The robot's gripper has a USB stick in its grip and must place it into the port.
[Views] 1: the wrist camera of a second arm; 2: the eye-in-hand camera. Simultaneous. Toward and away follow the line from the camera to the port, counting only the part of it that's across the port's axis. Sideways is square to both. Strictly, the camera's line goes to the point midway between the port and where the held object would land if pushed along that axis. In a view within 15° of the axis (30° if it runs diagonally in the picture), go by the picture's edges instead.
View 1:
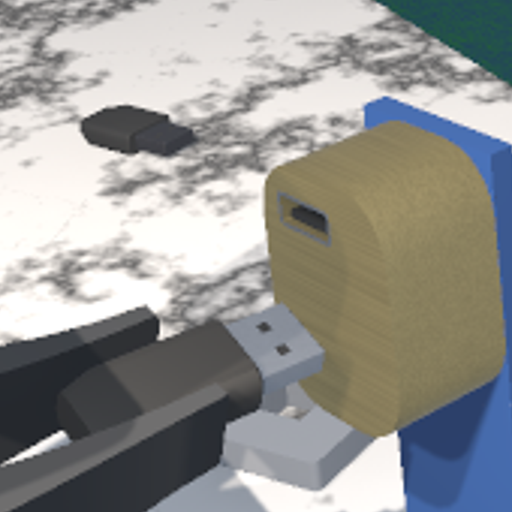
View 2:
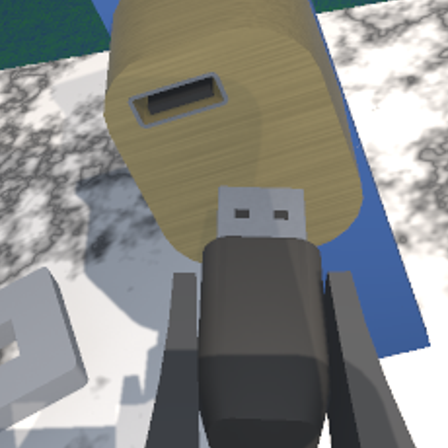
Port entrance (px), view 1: [303, 218]
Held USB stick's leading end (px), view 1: [302, 335]
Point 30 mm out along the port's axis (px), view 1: [143, 288]
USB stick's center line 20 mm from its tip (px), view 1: [191, 382]
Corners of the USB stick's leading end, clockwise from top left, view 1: [283, 301], [325, 350], [322, 371], [280, 321]
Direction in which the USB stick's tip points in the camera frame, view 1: [0.80, -0.24, 0.55]
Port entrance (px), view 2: [178, 100]
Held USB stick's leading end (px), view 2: [260, 198]
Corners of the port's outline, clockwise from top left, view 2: [131, 100], [213, 75], [224, 100], [144, 125]
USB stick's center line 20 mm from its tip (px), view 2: [261, 305]
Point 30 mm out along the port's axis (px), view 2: [177, 253]
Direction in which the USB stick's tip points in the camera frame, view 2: [0.04, -0.60, 0.80]
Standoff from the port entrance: 7.3 mm
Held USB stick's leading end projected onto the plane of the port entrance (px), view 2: [257, 164]
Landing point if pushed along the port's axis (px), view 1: [339, 318]
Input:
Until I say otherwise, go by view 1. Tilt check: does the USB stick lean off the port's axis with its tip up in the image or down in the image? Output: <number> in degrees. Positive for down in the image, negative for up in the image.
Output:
2
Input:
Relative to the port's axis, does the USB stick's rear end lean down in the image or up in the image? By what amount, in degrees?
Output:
2° up
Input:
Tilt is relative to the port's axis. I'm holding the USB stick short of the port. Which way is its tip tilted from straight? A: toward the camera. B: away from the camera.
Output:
A
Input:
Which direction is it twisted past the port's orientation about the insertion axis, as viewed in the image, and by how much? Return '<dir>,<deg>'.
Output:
clockwise,20
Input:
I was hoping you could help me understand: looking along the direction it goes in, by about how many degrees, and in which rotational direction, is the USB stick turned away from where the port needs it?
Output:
20° clockwise
